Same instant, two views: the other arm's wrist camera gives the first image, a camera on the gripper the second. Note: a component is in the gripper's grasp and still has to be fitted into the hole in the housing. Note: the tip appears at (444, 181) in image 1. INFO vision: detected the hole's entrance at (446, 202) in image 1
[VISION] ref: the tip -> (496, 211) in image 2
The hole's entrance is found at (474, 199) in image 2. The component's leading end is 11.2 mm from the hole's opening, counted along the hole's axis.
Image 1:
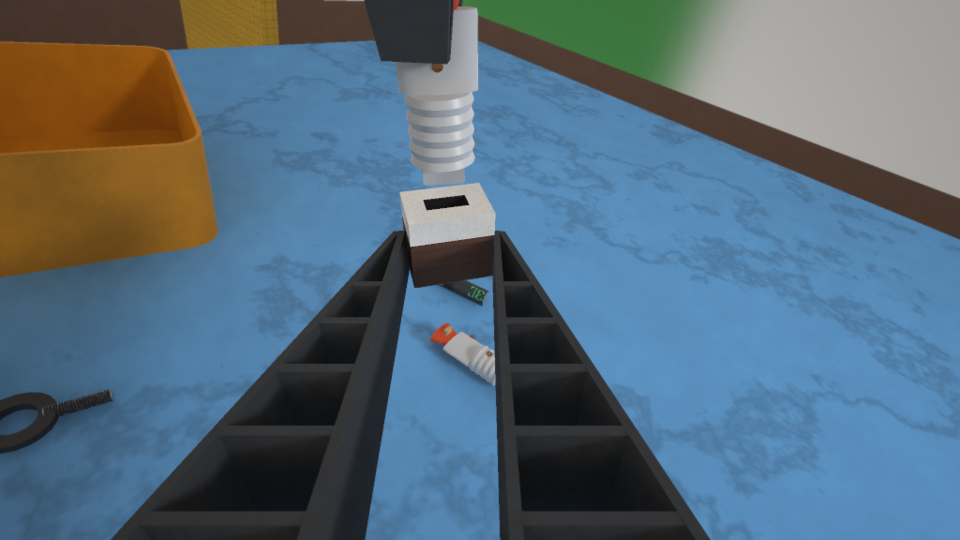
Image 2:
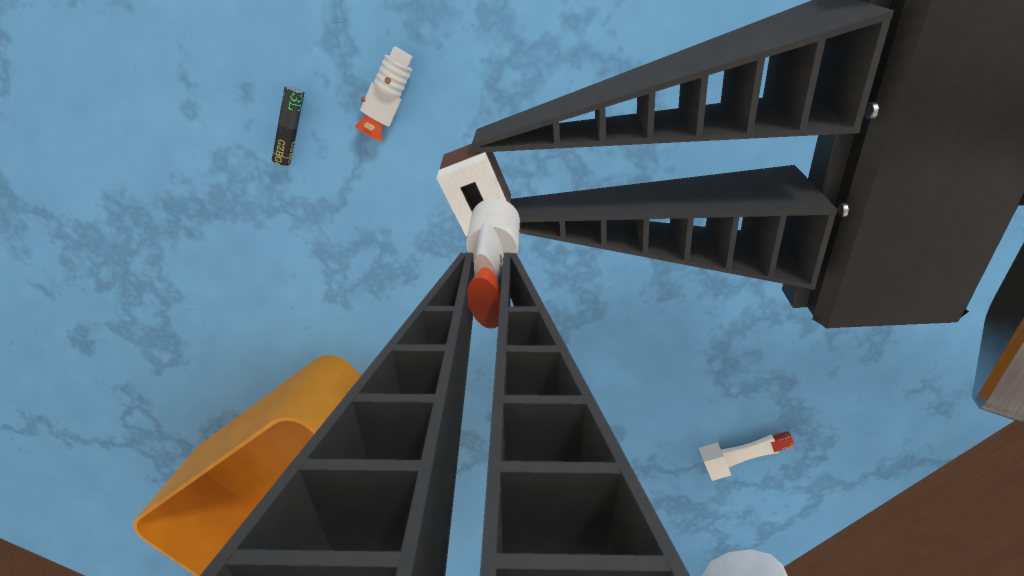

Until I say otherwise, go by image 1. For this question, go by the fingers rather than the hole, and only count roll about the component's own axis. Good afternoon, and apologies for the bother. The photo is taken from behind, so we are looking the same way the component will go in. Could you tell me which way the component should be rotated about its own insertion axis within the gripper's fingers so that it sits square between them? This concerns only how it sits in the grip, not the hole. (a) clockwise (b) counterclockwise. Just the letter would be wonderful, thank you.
a

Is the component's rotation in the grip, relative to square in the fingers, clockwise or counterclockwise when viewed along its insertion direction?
Counterclockwise

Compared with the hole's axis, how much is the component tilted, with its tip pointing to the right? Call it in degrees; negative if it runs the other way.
1

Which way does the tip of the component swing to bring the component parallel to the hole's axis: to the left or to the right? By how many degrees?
1° left

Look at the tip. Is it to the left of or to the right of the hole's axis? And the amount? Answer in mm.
0 mm

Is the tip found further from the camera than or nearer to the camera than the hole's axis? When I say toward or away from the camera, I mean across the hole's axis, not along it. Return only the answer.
nearer

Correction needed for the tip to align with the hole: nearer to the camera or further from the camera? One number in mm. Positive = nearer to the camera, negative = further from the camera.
-8

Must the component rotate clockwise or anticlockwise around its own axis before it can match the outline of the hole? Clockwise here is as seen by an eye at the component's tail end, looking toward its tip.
anticlockwise
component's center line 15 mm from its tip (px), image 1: (440, 123)
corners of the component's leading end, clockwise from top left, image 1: (424, 178), (463, 176), (463, 183), (424, 185)
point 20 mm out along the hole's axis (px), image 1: (444, 135)
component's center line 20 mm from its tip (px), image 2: (492, 243)
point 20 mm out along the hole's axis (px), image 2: (471, 227)
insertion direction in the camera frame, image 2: [0.00, -0.57, 0.82]
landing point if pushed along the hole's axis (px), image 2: (497, 196)
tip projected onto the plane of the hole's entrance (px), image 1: (445, 217)

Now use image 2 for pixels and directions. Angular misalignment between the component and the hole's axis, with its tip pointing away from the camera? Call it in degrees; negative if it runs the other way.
-2

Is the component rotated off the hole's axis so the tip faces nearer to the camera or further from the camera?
nearer

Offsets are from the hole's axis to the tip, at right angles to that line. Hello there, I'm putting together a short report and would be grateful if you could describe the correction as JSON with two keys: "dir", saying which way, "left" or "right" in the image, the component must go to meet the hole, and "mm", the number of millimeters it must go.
{"dir": "left", "mm": 8}

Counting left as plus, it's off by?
-8 mm
